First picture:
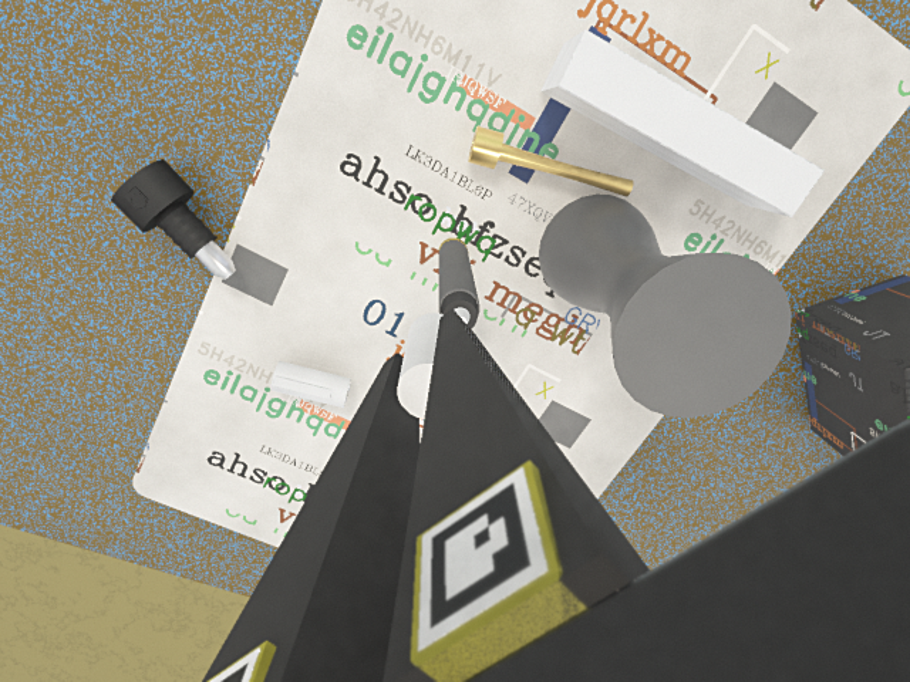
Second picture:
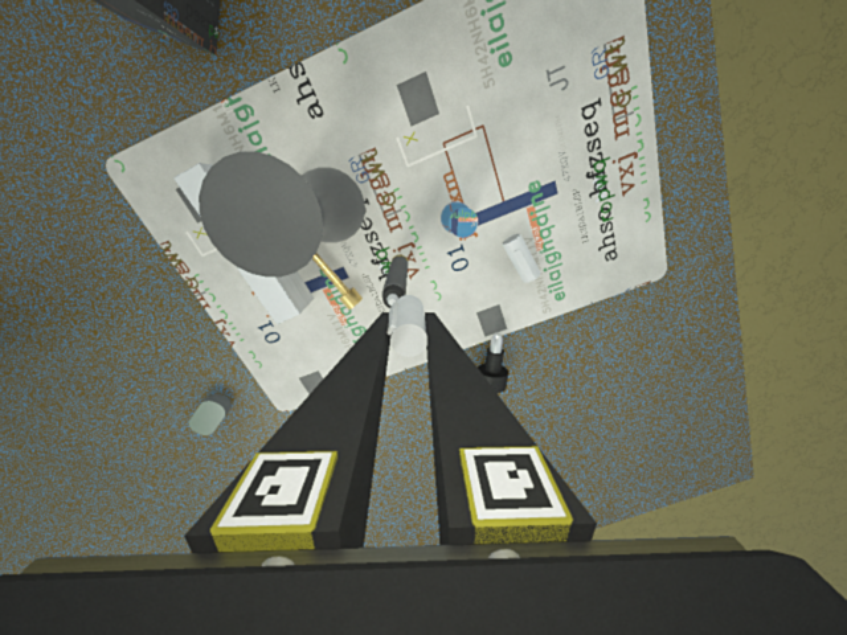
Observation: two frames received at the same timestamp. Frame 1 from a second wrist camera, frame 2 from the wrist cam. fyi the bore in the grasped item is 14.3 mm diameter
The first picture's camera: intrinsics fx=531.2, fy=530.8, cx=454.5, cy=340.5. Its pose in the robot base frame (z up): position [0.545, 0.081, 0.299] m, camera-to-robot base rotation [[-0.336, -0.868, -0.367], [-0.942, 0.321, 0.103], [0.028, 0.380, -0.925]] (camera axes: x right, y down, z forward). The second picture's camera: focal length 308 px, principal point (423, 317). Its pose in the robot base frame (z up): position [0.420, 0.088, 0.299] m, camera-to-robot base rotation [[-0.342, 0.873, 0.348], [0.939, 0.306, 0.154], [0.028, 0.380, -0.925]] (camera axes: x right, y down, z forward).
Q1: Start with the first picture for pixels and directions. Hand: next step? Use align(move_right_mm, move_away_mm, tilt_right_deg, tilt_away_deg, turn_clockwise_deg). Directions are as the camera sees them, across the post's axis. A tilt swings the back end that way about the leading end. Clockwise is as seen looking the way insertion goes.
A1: align(9.6, -3.7, 1, 0, 0)
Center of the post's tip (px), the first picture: (460, 322)
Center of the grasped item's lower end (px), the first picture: (433, 336)
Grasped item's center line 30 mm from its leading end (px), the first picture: (430, 374)
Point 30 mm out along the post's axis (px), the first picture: (464, 357)
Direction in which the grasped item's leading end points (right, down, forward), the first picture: [-0.01, -0.38, 0.93]
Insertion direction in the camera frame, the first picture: [-0.03, -0.38, 0.92]
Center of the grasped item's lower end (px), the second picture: (408, 308)
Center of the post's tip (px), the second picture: (392, 302)
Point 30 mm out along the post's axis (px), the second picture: (388, 322)
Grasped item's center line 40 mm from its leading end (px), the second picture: (409, 339)
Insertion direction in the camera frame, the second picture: [-0.03, -0.38, 0.92]
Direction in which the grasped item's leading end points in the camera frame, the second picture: [-0.05, -0.39, 0.92]
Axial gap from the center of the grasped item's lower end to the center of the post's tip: 0.28 cm
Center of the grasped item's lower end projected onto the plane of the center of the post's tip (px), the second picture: (409, 306)
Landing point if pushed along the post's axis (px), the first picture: (433, 333)
